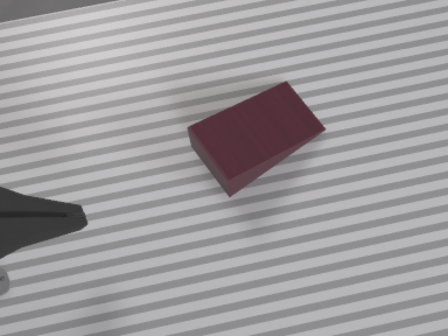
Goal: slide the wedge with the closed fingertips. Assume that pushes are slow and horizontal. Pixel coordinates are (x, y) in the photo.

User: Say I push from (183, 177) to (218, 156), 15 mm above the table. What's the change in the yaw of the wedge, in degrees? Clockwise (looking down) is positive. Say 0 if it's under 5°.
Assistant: 0
